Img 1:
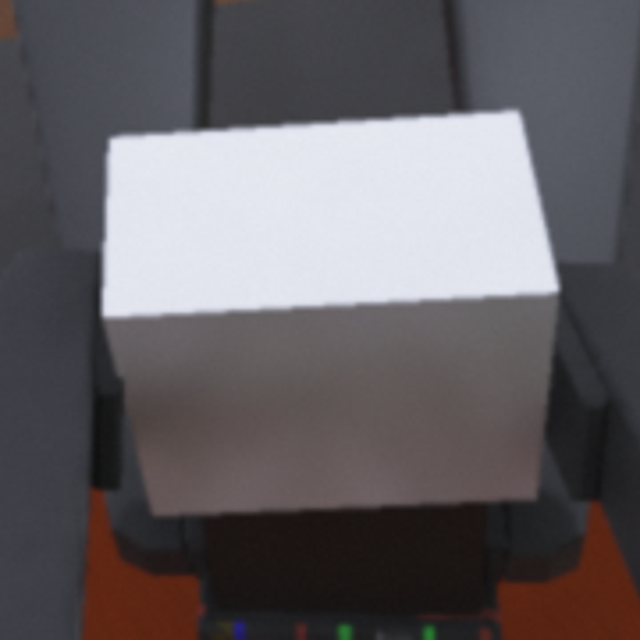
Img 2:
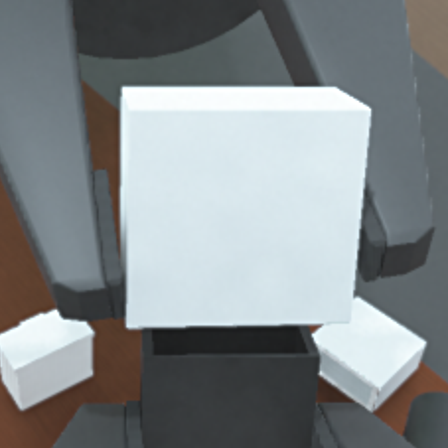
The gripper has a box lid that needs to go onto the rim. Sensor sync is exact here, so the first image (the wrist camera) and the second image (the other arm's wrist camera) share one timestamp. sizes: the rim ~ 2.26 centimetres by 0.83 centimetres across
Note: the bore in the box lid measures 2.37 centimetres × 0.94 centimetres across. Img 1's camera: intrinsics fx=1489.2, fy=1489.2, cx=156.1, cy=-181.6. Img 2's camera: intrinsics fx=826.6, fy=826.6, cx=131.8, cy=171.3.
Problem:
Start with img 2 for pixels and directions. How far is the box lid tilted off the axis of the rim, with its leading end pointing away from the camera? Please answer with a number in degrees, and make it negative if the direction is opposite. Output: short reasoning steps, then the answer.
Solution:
Leading end at (229, 303)
20 mm back along its center line: (236, 156)
If it were straight, that would be at (237, 160)
The difference has a component of 4.9 px farther from the camera
At about 2.78 px/mm, that's 4.9 / 2.78 = 1.8 mm
Its back end leans asin(1.8 / 20) = 5° that way, so its leading end points closer to the camera
Answer: -5
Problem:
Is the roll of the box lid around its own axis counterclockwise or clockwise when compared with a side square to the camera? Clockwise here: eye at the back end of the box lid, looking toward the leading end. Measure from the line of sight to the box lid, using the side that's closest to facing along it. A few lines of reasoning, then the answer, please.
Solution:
Across its leading end, its midline runs from (122, 305) to (333, 301)
Square to the camera, that would run from (123, 295) to (338, 310)
So it's rolled about 12° counterclockwise
Answer: counterclockwise
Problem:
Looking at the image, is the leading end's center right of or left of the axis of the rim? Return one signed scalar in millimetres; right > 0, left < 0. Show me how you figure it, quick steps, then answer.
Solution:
Leading end at (229, 303), rim at (227, 338)
Gap along the axis ≈ 4.2 mm
Pushed straight on, it lands at (227, 330)
Its miss has a component of 0.8 px left
Scale that way ≈ 7.61 px/mm
Offset = 0.8 / 7.61 = 0.1 mm
Answer: -0.1
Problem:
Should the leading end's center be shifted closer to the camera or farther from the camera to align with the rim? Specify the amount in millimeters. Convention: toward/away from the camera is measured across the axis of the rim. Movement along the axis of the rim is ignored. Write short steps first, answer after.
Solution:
Img 2: leading end at (229, 303), rim at (227, 338)
Img 1: leading end at (335, 419), rim at (338, 428)
Let g be the gap along the axis, d the offset away from img 2's camera, and s the offset to the right in img 2
s ≈ -0.1 mm
In img 2 it looks 4.6 mm out along the axis: 0.84 g + 0.54 d = 4.6
In img 1 it looks 0.6 mm out along the axis: 0.53 g - 0.83 d + 0.15 s = 0.6
Solving: g = 4.2 mm, d = 2.0 mm
Answer: closer, 2.0 mm
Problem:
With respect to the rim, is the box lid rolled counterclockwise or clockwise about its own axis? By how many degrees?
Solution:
counterclockwise, 3°
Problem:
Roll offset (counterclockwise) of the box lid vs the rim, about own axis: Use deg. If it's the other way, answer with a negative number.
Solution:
+3
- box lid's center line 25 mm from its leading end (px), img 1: (321, 232)
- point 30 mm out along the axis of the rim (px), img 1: (325, 174)
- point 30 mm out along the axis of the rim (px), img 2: (240, 120)
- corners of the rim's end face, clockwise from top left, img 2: (141, 322), (306, 321), (320, 356), (142, 357)
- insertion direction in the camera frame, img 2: [-0.01, 0.93, 0.36]
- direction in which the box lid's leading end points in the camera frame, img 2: [-0.01, 0.96, 0.28]
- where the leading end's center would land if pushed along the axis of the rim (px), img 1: (336, 451)
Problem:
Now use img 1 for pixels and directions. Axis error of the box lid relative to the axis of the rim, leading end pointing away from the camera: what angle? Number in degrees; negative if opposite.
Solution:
+5
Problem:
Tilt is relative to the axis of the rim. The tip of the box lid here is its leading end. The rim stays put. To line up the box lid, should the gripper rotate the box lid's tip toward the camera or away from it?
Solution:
Rotate the tip 5° toward the camera.
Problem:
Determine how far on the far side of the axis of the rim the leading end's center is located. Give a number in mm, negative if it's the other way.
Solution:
-1.9
